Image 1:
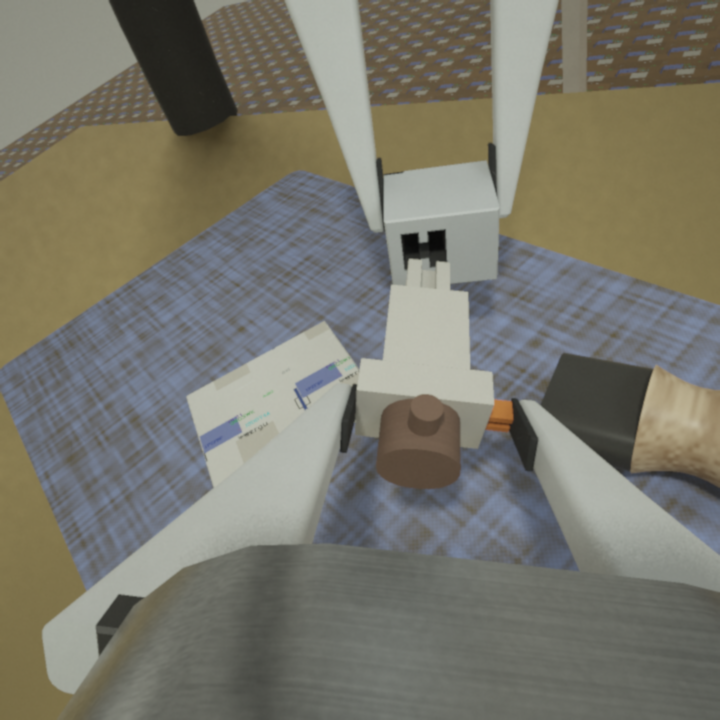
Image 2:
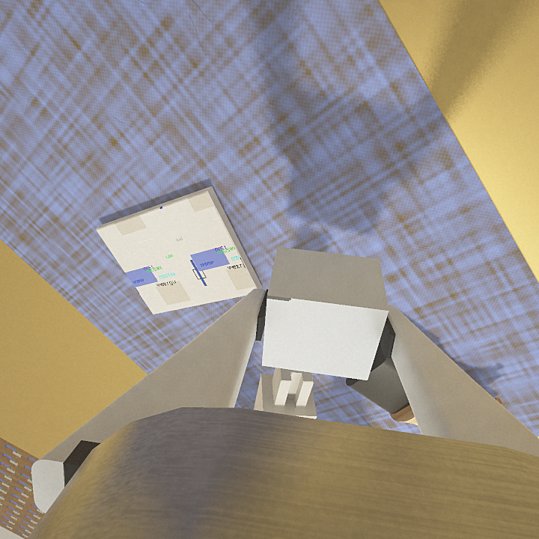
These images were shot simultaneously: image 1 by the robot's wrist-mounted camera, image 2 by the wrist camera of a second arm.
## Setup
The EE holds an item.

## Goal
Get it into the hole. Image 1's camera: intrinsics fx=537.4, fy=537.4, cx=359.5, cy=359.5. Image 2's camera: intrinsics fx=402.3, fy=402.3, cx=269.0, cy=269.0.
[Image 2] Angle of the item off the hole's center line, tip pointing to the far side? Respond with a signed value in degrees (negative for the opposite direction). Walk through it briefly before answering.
Tip at (295,367)
30 mm back along its center line: (284,405)
If it were straight, that would be at (289,408)
The difference has a component of 1.7 px to the far side
At about 1.71 px/mm, that's 1.7 / 1.71 = 1.0 mm
Its back end leans asin(1.0 / 30) = 2° that way, so its tip points to the near side
Final answer: -2
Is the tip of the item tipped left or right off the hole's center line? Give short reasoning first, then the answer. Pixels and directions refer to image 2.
Tip at (295,367)
30 mm back along its center line: (284,405)
If it were straight, that would be at (289,408)
The difference has a component of 5.4 px left
At about 2.02 px/mm, that's 5.4 / 2.02 = 2.7 mm
Its back end leans asin(2.7 / 30) = 5° that way, so its tip points right
Final answer: right
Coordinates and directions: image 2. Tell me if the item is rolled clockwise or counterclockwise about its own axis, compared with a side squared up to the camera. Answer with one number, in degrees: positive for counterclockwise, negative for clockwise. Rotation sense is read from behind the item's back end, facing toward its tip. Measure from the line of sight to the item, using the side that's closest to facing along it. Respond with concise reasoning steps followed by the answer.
Across its tip, its midline runs from (280,367) to (310,368)
Square to the camera, that would run from (280,363) to (310,372)
So it's rolled about 19° clockwise
Final answer: -19
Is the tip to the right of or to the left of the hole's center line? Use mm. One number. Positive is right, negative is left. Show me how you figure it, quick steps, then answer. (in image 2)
Tip at (295,367), hole at (298,345)
Gap along the axis ≈ 15.2 mm
Pushed straight in, it lands at (299,344)
Its miss has a component of 0.2 px right
Scale that way ≈ 2.33 px/mm
Offset = 0.2 / 2.33 = 0.1 mm
Final answer: 0.1
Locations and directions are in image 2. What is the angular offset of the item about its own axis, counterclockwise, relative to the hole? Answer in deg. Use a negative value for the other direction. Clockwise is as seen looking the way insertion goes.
-11
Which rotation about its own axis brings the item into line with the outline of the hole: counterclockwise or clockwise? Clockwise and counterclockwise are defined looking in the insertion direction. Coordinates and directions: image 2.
counterclockwise
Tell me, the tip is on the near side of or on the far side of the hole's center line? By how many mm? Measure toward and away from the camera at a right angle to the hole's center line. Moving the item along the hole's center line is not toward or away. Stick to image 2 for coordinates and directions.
far side, 0.6 mm
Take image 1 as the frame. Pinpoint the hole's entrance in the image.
(424,250)
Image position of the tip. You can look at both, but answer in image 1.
(426,275)
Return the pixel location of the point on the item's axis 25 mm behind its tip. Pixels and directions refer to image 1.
(424,323)
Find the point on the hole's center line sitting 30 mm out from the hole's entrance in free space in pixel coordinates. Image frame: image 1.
(428,300)
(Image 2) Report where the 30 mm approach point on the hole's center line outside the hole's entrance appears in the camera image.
(292,390)
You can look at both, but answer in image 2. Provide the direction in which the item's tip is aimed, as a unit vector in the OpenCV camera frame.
[0.14, -0.78, -0.61]
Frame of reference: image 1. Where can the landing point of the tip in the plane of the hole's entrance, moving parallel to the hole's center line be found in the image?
(424,251)
